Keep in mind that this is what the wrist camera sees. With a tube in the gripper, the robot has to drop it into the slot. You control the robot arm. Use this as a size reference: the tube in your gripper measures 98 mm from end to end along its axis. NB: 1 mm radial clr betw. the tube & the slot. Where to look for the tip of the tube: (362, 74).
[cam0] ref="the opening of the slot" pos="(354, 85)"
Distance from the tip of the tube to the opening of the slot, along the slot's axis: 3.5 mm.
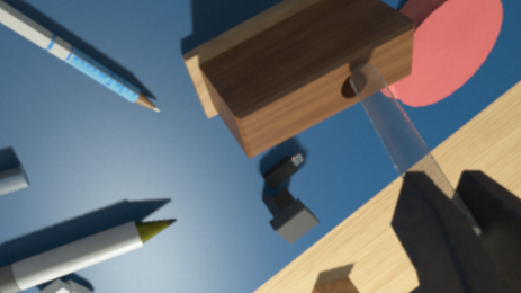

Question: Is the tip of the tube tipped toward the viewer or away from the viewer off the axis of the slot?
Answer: Away
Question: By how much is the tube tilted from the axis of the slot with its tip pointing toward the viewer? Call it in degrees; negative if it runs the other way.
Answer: -14.7
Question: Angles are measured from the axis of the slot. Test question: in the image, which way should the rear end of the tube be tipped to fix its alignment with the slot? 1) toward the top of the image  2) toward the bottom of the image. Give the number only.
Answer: 1
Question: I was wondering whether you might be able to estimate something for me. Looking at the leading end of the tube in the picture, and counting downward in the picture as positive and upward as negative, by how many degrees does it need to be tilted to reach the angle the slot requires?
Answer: +9.9°
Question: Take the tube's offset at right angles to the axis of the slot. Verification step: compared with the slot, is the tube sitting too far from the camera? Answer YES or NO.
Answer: NO
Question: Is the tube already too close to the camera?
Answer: Yes
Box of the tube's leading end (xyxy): [350, 63, 374, 85]
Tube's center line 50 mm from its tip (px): (402, 141)
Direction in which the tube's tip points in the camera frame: [-0.03, -0.73, 0.68]
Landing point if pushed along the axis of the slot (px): (358, 71)
